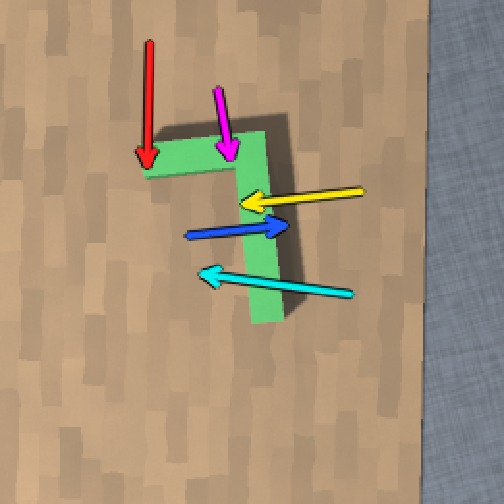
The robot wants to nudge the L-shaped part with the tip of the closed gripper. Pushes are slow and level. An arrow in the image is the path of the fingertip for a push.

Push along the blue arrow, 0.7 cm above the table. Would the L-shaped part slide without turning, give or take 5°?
No.
